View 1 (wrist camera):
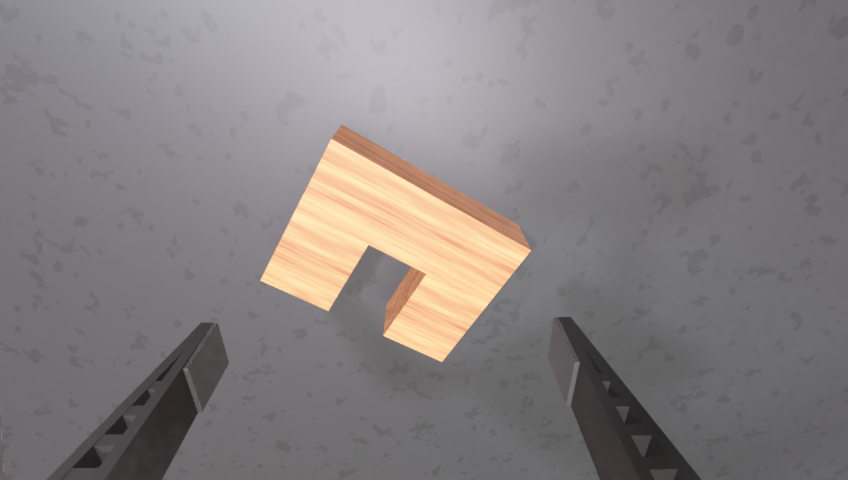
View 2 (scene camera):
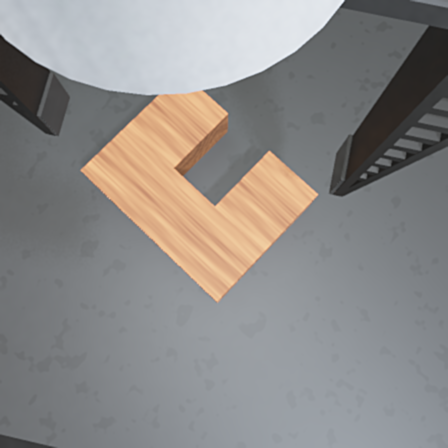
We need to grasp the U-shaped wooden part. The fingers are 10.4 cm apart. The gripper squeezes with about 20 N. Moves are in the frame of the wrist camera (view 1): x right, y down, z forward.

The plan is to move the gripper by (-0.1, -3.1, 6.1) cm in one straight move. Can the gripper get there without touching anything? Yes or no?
No

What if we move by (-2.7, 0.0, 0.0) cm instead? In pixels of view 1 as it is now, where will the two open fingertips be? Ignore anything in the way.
(139, 343) and (466, 337)

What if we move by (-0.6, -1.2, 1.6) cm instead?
(226, 297) and (519, 293)
